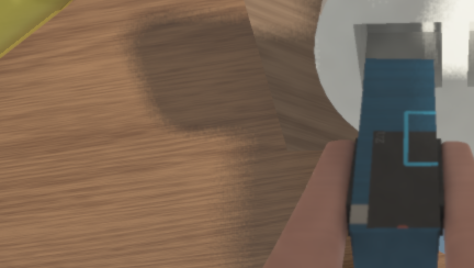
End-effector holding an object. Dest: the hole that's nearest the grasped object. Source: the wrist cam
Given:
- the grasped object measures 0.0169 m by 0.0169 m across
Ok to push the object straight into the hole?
Not yet. Twist the object 3° anticlockwise, as seen from its back end. Then push it straight in.

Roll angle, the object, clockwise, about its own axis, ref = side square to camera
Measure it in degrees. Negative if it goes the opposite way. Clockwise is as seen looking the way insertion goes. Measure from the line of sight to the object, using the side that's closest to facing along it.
-2
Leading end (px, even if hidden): x=400, y=82
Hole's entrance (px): x=400, y=57
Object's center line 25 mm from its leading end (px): x=398, y=156
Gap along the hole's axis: 9.6 mm
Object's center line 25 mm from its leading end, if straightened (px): x=398, y=156
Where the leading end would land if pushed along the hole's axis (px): x=400, y=58
